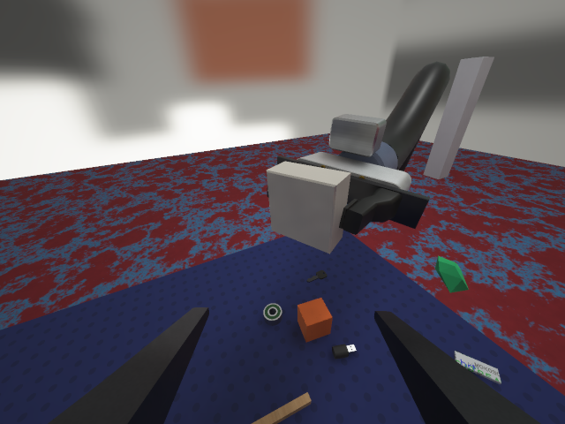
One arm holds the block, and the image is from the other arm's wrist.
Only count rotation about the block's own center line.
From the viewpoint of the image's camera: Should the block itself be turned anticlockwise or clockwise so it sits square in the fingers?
Clockwise
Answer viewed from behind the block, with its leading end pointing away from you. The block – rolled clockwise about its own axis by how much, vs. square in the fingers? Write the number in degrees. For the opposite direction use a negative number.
5
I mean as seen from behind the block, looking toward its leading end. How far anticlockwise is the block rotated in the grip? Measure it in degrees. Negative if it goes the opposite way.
-5
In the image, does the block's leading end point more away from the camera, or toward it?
Toward
